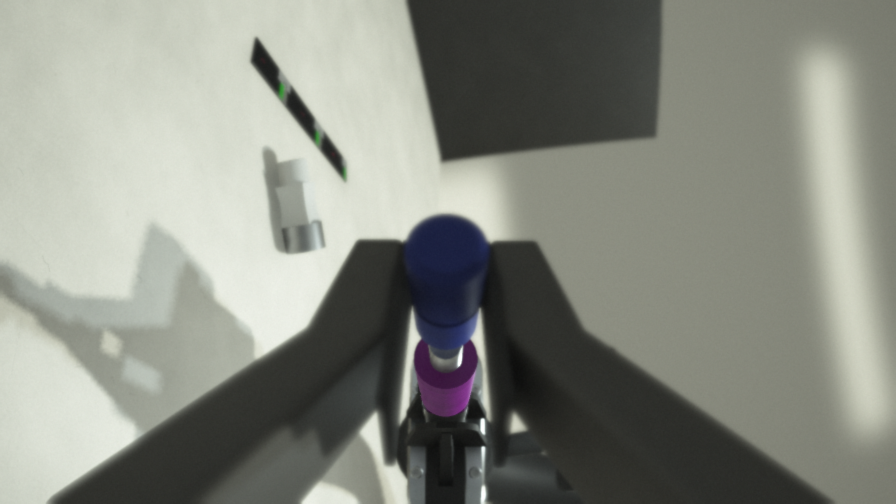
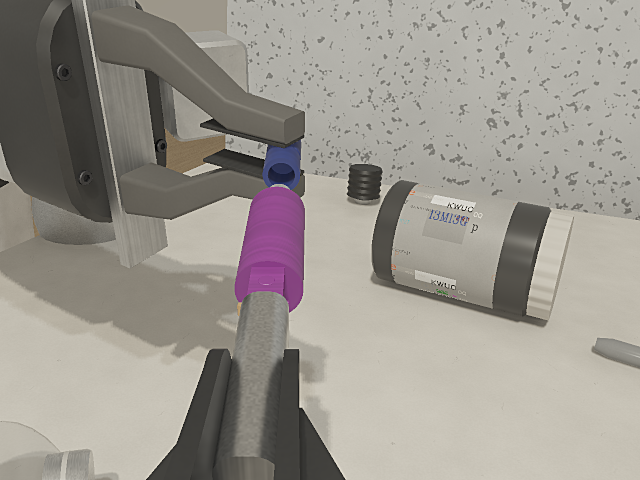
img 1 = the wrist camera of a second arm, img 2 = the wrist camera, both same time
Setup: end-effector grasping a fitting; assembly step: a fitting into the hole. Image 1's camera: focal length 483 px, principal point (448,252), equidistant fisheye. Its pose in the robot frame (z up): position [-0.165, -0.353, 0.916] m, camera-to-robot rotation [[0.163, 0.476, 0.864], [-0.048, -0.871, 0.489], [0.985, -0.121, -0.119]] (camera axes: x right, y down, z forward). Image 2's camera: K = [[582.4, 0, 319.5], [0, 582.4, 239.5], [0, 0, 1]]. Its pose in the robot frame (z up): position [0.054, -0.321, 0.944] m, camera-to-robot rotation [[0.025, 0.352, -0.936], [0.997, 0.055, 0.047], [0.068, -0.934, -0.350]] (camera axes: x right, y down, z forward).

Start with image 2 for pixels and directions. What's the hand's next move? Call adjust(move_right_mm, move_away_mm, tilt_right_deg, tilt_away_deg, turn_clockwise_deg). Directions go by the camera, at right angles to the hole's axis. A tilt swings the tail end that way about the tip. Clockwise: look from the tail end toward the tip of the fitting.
adjust(0.0, 0.0, 0, 0, 0)
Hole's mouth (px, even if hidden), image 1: (446,320)
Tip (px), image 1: (445,343)
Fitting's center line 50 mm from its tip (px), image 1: (445,400)
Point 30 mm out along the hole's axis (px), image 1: (445,370)
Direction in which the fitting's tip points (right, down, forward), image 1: [0.01, -0.49, -0.87]
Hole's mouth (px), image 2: (281,175)
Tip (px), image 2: (279,194)
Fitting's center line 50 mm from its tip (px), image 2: (265,323)
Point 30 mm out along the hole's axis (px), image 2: (275,232)
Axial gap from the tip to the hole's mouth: 12 mm
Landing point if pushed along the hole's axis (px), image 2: (281,175)
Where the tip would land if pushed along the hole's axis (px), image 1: (446,320)
